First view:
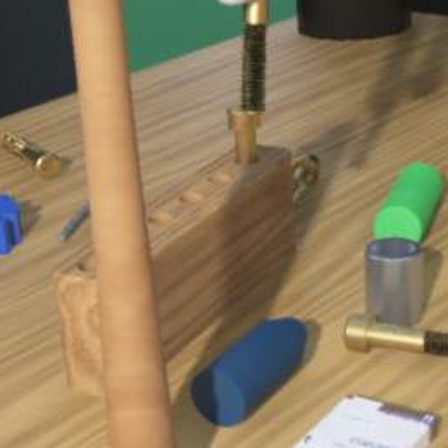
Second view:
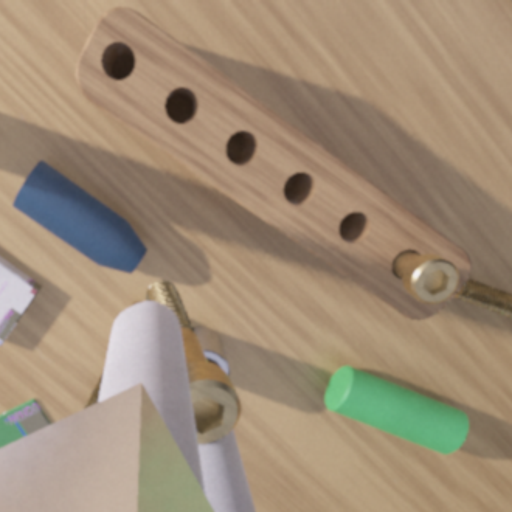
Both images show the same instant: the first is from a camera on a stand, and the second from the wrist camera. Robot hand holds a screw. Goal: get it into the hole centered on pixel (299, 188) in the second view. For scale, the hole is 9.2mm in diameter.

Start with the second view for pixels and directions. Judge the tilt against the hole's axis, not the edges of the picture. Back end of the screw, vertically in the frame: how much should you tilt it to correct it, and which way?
5°, up
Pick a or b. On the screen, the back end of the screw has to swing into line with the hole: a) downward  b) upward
b
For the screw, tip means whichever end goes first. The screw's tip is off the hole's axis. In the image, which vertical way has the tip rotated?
Up
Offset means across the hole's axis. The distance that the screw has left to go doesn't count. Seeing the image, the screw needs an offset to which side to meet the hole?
The right
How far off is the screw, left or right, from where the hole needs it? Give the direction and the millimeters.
38 mm left
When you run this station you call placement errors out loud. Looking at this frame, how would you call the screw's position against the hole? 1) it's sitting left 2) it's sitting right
1
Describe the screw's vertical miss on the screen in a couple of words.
Too far down
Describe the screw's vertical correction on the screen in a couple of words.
Move it up
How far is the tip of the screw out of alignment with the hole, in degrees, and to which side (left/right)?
8 degrees, left
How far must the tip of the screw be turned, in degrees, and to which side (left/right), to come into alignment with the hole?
8 degrees, right
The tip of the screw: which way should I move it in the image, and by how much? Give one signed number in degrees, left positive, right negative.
-8°
